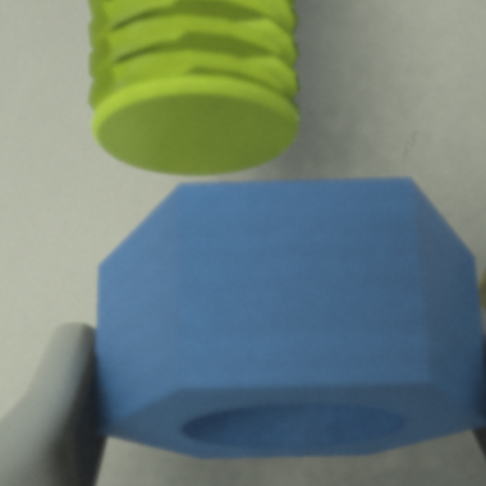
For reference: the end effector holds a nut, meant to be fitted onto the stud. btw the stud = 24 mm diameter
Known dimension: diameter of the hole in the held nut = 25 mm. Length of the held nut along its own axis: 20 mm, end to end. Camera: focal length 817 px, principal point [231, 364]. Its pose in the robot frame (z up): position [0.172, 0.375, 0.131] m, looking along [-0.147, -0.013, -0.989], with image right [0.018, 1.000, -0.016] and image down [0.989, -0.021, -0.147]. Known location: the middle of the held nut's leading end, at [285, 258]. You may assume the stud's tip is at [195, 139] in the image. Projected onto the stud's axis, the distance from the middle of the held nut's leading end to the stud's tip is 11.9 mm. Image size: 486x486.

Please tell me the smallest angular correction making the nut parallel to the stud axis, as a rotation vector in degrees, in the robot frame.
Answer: [0, 7, 0]
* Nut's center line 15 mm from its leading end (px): [290, 381]
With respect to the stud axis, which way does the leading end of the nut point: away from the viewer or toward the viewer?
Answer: Away
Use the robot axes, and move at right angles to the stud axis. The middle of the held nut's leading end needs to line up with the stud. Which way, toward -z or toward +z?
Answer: +z
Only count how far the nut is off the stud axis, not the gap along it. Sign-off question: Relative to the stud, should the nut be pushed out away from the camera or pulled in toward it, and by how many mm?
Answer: In toward the camera, 7 mm
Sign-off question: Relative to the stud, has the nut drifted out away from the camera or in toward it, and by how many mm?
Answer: Out away from the camera, 7 mm
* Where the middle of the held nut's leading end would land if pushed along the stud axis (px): [282, 162]
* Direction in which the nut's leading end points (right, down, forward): [-0.02, -0.96, 0.27]
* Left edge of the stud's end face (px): [98, 142]
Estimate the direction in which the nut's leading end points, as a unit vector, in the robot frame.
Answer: [-0.99, 0.00, -0.13]
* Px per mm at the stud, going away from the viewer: 3.8
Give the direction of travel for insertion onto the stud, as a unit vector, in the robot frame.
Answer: [-1.00, 0.00, 0.00]
